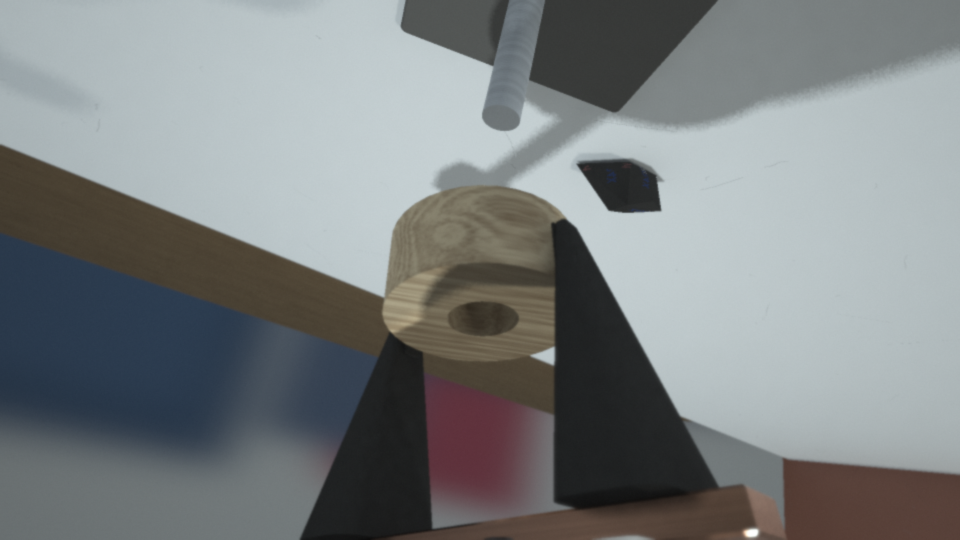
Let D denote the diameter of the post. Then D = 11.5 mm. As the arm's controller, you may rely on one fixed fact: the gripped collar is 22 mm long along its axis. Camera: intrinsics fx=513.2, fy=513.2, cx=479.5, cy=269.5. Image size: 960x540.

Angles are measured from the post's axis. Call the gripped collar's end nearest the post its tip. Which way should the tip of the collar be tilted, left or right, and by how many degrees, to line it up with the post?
Right, 10 degrees

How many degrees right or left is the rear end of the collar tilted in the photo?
10° right.

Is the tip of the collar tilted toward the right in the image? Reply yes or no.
no

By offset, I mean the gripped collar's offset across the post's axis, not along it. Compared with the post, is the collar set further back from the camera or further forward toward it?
Further back

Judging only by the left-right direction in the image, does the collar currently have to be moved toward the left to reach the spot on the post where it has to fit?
Yes

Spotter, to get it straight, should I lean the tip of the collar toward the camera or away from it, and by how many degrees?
Toward the camera, 13°

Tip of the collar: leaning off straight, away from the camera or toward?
Away

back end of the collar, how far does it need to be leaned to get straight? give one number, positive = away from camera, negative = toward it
+13°
